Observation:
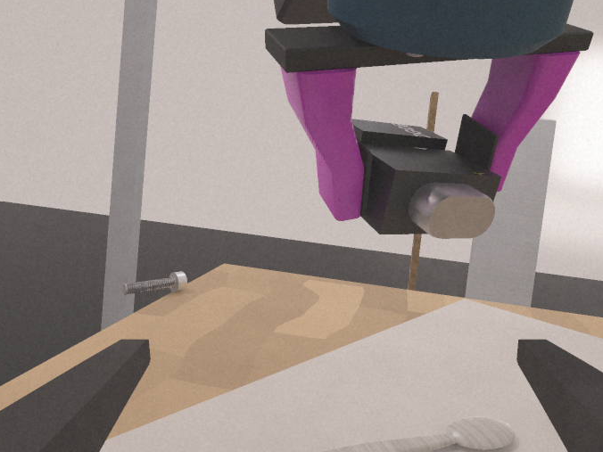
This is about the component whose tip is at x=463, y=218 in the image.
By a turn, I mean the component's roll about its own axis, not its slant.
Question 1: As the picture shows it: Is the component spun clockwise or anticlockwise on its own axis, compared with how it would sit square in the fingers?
Clockwise
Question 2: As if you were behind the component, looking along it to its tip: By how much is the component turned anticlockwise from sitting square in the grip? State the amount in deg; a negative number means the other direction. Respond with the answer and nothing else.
12.6
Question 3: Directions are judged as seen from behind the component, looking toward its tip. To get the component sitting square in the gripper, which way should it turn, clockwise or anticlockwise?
Clockwise
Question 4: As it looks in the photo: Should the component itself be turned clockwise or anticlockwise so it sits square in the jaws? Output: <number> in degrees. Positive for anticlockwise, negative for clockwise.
12.6
